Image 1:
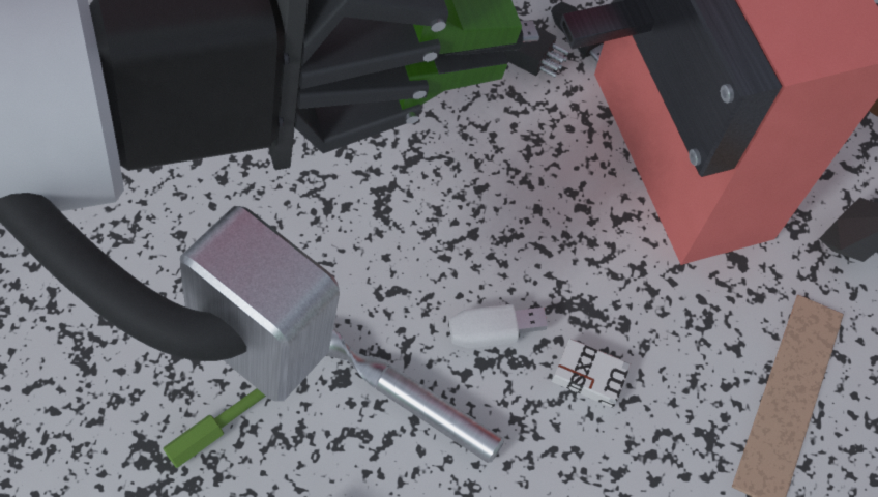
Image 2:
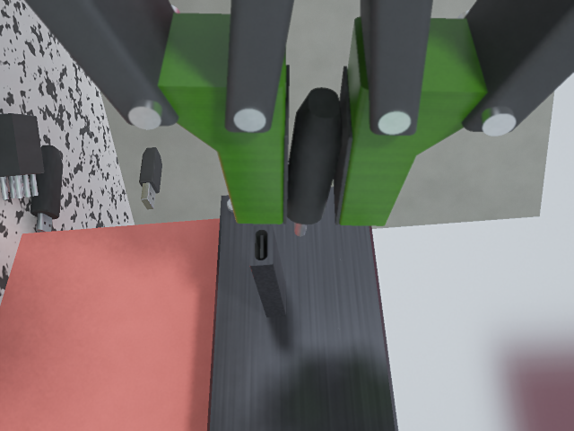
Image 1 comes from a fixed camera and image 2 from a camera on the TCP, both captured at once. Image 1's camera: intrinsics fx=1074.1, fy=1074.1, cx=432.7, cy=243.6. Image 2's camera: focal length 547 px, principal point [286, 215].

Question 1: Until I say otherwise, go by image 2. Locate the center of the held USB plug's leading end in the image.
[299, 221]
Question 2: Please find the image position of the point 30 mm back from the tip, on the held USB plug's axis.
[319, 124]
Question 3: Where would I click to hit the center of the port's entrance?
[261, 244]
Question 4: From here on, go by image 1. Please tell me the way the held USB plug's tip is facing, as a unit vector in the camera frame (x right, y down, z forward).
[0.93, -0.14, 0.35]
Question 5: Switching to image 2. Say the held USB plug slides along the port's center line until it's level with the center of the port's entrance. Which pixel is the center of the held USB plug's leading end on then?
[305, 255]
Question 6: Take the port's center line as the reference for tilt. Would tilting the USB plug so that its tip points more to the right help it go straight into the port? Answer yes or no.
yes
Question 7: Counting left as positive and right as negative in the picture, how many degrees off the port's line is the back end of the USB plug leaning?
-12°
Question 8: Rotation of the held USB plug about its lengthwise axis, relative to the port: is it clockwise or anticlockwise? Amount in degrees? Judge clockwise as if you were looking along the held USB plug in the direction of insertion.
clockwise, 2°
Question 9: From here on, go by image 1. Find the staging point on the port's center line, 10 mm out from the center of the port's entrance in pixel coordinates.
[540, 37]
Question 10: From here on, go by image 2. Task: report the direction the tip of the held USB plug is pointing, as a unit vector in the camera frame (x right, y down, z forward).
[-0.10, 0.58, 0.81]
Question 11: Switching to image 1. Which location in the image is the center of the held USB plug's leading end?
[535, 30]
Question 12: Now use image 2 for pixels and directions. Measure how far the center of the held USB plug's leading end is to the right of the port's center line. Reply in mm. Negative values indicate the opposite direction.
+10
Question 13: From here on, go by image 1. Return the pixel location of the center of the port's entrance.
[567, 31]
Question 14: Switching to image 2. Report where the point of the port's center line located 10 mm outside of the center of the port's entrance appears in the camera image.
[255, 222]
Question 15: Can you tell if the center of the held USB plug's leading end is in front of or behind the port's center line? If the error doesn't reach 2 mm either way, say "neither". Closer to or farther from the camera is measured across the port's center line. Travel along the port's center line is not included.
in front
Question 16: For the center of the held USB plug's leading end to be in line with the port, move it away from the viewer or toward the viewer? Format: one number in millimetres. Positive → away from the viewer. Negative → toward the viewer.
+6
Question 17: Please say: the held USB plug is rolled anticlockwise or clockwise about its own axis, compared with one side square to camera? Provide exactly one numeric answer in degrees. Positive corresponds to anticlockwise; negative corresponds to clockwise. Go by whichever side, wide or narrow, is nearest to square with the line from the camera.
+9
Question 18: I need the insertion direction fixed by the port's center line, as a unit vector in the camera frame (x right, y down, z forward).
[0.10, 0.57, 0.82]
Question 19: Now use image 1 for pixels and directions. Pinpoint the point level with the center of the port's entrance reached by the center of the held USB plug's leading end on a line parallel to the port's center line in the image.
[576, 21]
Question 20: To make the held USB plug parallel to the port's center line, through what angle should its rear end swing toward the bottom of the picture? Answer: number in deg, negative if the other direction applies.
+7
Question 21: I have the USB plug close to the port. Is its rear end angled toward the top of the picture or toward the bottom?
Top
